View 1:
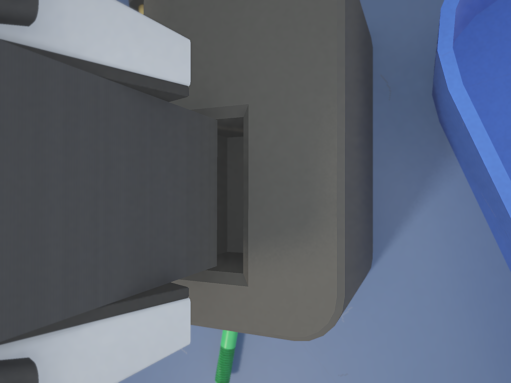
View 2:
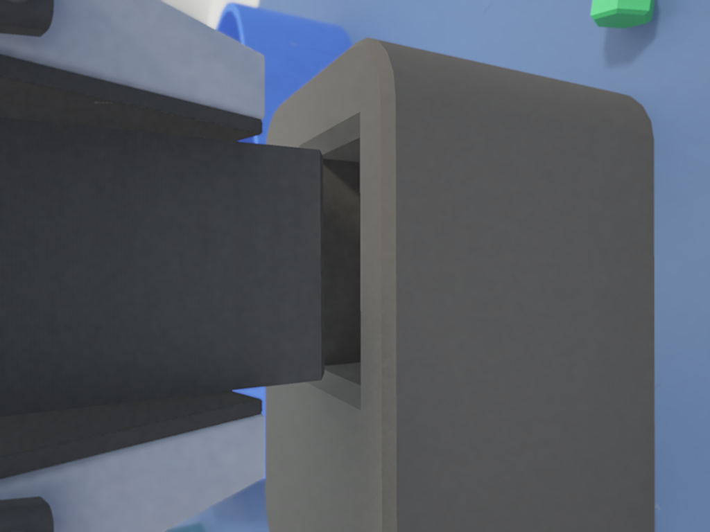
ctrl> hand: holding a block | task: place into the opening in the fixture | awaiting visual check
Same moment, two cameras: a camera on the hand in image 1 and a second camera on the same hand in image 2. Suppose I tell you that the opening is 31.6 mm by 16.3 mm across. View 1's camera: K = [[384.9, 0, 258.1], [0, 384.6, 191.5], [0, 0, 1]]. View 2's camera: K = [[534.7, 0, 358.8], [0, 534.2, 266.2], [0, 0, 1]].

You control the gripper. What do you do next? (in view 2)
It's lined up and straight, so push it straight in.
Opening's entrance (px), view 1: [203, 195]
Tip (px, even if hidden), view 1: [190, 192]
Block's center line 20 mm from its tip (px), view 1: [117, 192]
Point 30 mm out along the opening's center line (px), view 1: [86, 196]
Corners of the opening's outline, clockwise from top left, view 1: [170, 121], [239, 115], [239, 275], [169, 269]
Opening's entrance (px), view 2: [325, 261]
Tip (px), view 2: [306, 265]
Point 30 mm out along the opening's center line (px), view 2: [75, 261]
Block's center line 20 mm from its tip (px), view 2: [143, 266]
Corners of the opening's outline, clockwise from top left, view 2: [303, 156], [352, 132], [353, 390], [304, 367]
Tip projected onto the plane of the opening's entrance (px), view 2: [328, 265]
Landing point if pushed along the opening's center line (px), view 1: [199, 192]
